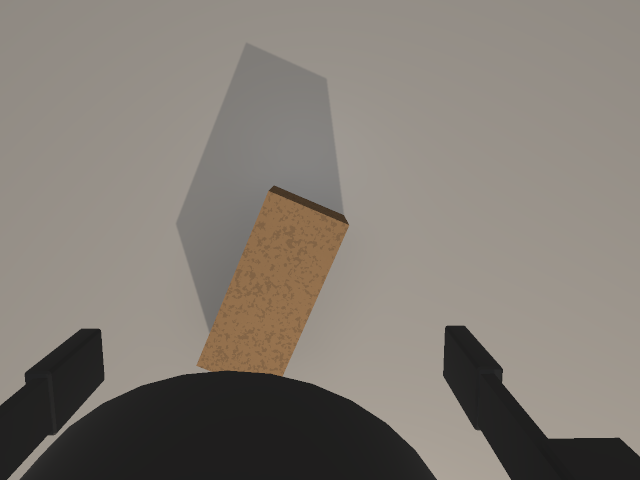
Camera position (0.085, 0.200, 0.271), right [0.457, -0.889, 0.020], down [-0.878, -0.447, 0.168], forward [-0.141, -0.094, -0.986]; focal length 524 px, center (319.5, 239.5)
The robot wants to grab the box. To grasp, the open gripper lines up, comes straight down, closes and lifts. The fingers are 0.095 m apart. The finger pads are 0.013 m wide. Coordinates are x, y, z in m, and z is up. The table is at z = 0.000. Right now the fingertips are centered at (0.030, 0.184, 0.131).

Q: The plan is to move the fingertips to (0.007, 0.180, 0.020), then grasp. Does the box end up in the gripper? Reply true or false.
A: true

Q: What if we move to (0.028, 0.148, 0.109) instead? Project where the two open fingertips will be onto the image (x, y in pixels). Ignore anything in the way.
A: (229, 380) and (517, 377)

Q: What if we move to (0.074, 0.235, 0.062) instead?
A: (94, 134) and (338, 134)

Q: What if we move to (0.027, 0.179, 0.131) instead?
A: (113, 373) and (451, 370)

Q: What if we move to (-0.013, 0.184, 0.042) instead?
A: (141, 359) and (348, 357)
